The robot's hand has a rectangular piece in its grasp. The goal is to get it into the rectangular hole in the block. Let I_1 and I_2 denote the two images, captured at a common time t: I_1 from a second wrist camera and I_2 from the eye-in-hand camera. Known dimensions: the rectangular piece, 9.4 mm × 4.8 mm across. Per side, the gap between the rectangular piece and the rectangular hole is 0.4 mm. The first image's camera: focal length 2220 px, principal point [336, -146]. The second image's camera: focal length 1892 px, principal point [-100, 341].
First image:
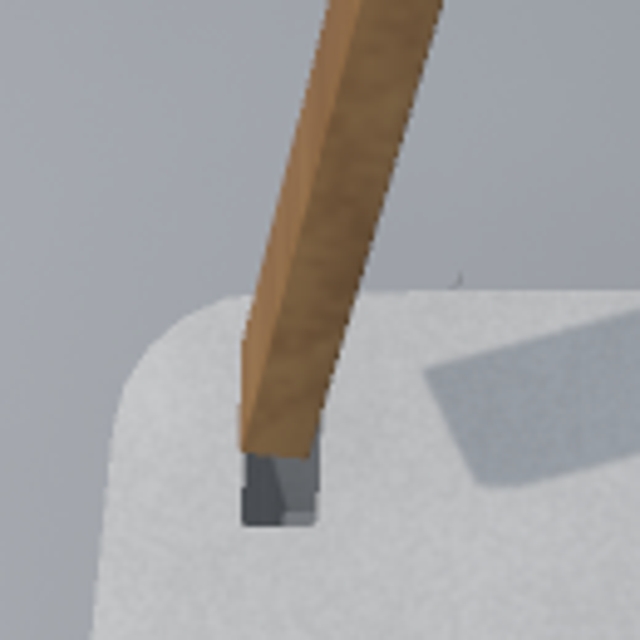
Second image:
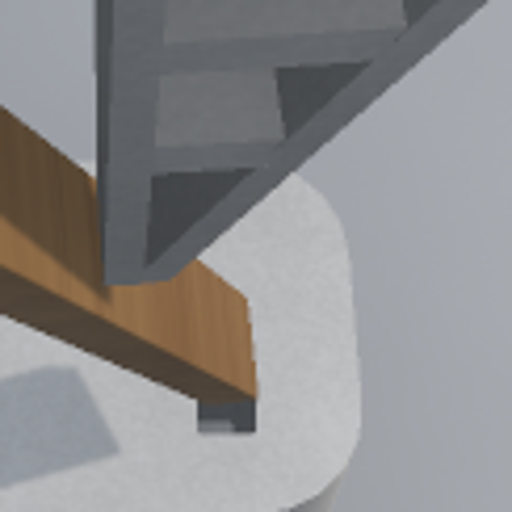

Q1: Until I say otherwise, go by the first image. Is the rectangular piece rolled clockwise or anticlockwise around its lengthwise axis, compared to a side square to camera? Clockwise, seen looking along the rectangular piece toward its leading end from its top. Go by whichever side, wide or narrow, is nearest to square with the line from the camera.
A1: Anticlockwise
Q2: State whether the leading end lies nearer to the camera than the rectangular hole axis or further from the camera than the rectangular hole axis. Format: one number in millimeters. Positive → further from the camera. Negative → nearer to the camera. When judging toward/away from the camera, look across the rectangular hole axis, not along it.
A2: 0
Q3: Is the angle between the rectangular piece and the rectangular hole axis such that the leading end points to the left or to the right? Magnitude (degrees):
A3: Left, 19.4°
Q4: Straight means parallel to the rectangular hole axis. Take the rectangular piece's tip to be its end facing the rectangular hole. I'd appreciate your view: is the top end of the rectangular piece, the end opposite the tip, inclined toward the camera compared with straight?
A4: No
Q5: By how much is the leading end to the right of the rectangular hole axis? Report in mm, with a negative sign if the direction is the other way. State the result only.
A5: +1
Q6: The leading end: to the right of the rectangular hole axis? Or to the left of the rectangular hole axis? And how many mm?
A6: Right, 1 mm
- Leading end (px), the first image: [274, 399]
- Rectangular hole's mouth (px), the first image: [282, 457]
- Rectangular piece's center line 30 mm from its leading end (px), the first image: [359, 88]
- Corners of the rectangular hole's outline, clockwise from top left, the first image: [248, 391], [323, 391], [317, 526], [239, 526]
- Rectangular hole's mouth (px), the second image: [224, 384]
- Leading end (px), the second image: [226, 351]
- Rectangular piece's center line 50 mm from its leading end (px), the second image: [83, 264]
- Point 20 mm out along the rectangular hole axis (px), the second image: [241, 296]
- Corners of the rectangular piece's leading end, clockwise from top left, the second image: [195, 303], [247, 296], [259, 399], [206, 406]
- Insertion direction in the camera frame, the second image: [0.09, 0.39, 0.92]
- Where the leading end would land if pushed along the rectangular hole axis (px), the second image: [220, 388]
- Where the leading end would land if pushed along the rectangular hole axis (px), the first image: [288, 451]
